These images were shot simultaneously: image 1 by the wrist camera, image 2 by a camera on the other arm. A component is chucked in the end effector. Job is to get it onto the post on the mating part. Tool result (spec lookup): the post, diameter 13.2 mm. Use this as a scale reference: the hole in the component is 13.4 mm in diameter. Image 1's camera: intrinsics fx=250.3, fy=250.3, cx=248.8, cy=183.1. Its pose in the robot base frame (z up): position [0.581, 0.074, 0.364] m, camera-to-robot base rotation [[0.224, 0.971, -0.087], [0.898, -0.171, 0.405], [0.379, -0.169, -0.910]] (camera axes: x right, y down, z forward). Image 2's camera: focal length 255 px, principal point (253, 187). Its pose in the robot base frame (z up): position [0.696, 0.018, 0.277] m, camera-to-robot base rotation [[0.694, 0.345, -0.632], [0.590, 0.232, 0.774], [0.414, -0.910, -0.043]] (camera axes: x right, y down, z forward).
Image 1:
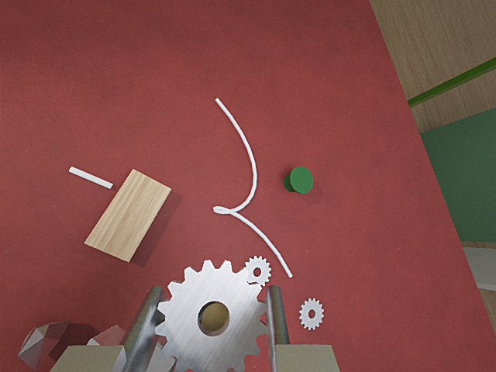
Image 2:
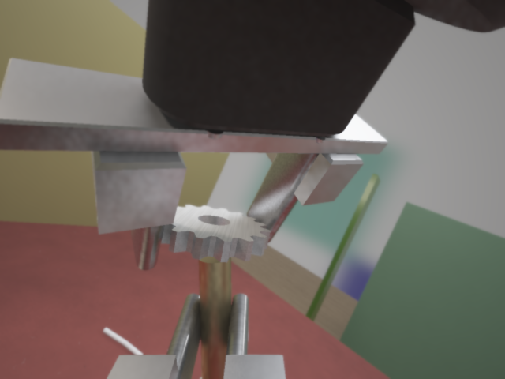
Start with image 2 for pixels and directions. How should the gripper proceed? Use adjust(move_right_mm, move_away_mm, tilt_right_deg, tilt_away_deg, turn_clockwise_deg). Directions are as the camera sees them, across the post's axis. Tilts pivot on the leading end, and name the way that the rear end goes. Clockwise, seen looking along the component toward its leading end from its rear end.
adjust(1.3, -2.7, -11, 2, 0)
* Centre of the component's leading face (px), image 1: (213, 314)
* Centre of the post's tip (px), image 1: (215, 319)
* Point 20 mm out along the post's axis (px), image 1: (209, 326)
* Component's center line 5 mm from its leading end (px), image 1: (213, 317)
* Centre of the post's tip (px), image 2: (214, 256)
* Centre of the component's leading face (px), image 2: (211, 236)
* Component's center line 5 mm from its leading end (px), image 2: (213, 225)
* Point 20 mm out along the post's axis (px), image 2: (214, 208)
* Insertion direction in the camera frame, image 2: [0.00, 0.99, 0.12]
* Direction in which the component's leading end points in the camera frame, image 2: [-0.19, 0.97, 0.12]
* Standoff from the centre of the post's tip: 7.5 mm
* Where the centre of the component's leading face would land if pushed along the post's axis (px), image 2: (211, 254)
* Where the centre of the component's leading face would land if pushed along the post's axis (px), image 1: (215, 312)
